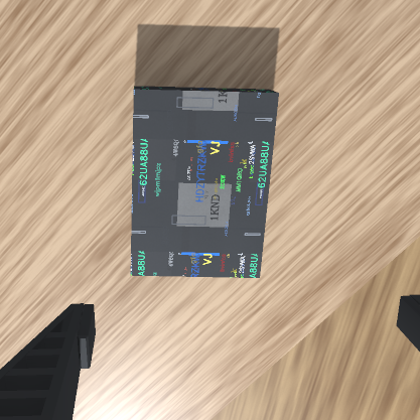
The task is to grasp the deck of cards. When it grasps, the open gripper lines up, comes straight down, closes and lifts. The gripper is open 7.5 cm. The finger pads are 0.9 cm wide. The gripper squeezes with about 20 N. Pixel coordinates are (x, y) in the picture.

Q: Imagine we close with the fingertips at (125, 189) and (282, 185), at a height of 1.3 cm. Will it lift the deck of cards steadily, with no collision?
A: Yes
